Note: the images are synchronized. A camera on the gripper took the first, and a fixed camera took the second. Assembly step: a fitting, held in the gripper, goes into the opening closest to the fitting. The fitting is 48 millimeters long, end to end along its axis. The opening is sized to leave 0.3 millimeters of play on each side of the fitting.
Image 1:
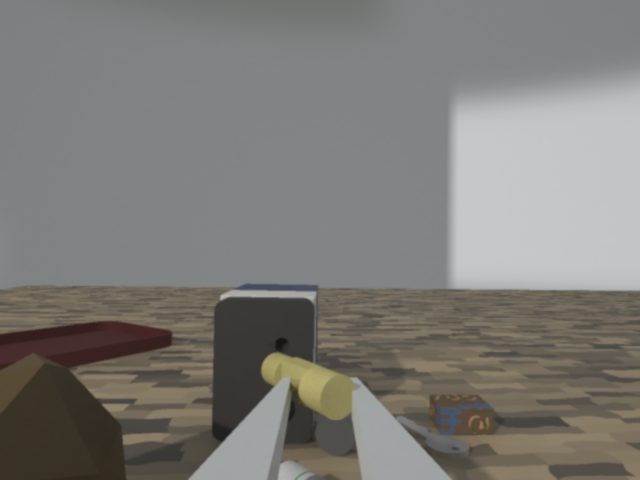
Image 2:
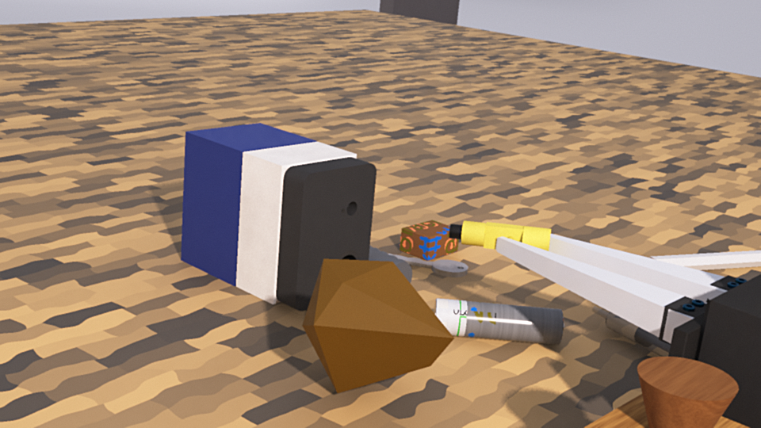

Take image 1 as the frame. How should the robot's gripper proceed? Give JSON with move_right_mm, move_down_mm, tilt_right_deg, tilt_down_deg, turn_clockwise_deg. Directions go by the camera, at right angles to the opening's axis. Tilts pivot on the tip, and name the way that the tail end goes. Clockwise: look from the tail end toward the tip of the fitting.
{"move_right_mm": -1.4, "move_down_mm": 6.3, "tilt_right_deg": -32, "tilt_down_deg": 1, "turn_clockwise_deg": 0}
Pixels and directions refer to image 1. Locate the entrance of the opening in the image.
[281, 345]
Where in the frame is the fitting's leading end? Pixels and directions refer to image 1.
[268, 365]
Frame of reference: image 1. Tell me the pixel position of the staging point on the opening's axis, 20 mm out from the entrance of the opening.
[277, 353]
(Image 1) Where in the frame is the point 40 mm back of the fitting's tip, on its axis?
[323, 390]
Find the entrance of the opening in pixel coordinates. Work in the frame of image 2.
[351, 208]
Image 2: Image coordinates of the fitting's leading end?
[450, 230]
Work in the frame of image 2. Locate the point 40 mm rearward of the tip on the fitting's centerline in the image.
[532, 240]
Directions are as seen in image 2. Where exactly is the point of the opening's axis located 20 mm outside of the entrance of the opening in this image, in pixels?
[379, 218]
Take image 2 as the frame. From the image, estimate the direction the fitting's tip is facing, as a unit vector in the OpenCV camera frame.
[-0.98, -0.11, 0.17]
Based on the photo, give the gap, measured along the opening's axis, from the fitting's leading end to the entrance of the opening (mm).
66 mm
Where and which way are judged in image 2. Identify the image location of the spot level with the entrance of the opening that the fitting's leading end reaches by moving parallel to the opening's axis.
[354, 196]
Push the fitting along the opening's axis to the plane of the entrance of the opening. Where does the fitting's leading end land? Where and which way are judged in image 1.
[284, 333]
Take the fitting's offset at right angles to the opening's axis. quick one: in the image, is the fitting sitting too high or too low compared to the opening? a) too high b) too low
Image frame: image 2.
a
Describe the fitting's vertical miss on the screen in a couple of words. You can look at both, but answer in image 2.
Too far up
